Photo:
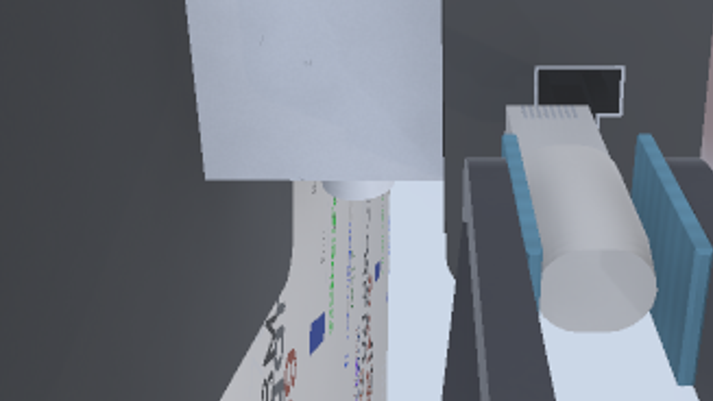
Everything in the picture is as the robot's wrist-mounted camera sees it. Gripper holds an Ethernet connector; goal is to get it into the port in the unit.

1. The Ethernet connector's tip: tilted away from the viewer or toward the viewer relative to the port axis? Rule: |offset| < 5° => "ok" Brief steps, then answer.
If it were straight, the Ethernet connector would be seen about 28° from end-on
It's seen about 30° from end-on
Its tail end leans 30 - 28 = 2° away from the viewer, so its tip points toward the viewer
So: ok
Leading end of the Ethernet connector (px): [545, 125]
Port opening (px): [578, 91]
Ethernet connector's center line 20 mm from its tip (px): [570, 207]
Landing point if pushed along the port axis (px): [541, 107]
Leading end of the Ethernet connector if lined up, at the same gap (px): [584, 108]
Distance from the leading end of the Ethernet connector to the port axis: 6.0 mm
